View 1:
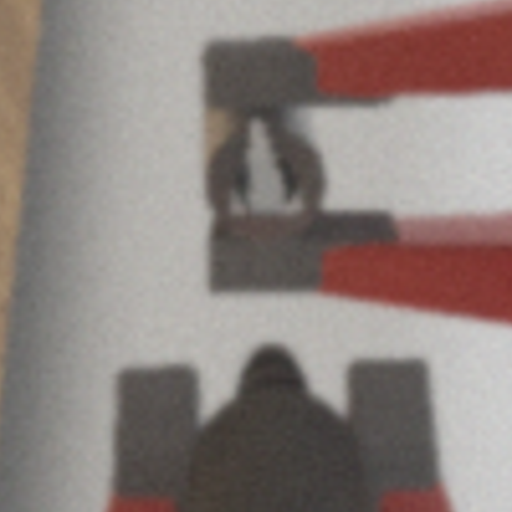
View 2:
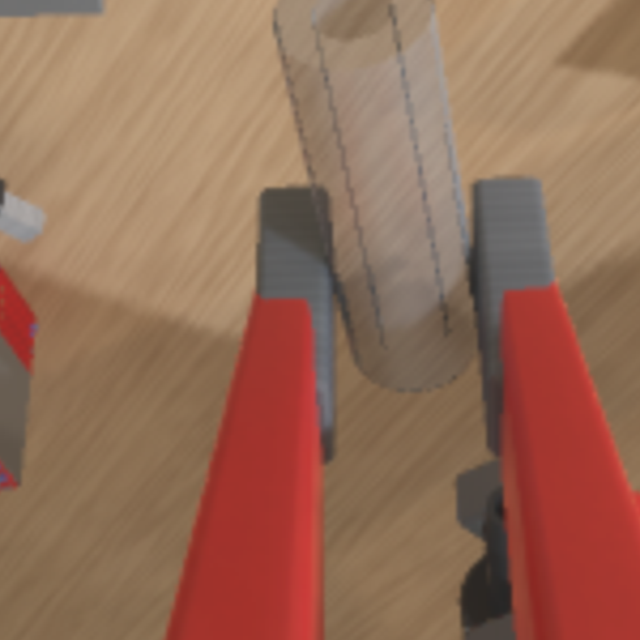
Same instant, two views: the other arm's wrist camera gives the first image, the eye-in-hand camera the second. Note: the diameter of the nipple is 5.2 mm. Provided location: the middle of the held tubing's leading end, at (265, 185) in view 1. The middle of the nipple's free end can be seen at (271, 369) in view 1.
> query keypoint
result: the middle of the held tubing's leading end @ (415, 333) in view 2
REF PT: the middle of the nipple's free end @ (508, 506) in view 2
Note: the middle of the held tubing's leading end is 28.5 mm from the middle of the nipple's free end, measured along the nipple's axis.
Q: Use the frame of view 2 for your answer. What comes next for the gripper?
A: Tilt the held tubing's tail end 2.9 degrees right, pivoting on its leading end. Shift the held tubing 0.0068 m right. Then push it straight on.
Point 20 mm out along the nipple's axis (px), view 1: (268, 288)
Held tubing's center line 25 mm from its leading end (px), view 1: (255, 115)
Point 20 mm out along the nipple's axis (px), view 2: (501, 385)
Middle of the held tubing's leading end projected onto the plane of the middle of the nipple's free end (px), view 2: (435, 512)
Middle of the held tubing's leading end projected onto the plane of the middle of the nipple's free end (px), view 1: (270, 278)
